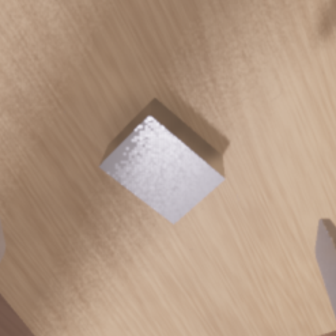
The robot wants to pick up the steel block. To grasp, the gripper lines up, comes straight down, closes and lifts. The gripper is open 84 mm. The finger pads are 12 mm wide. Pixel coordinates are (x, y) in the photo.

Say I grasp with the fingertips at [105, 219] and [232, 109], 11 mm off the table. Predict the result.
It's held firmly, and lifts cleanly.
